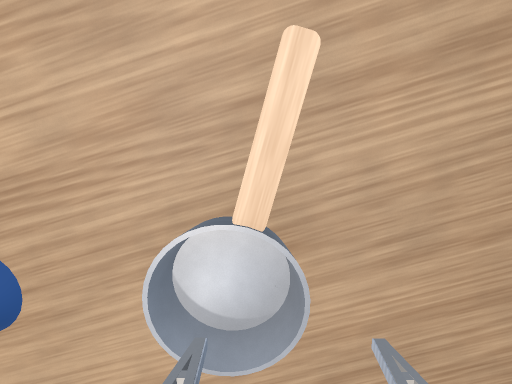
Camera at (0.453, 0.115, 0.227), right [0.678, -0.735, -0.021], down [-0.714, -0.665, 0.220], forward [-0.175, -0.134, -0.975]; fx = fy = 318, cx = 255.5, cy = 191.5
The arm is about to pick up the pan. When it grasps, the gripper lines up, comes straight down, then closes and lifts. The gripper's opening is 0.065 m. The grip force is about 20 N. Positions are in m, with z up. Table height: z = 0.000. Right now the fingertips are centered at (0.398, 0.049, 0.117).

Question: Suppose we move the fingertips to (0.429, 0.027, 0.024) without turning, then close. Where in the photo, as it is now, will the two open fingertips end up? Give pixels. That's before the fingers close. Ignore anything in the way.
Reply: (285, 238) and (382, 238)

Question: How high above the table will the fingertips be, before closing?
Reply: 0.024 m

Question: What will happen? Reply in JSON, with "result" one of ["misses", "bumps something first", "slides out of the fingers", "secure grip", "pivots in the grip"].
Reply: {"result": "bumps something first"}

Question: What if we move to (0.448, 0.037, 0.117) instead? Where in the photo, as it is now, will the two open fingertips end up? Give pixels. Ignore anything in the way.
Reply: (318, 278) and (494, 278)
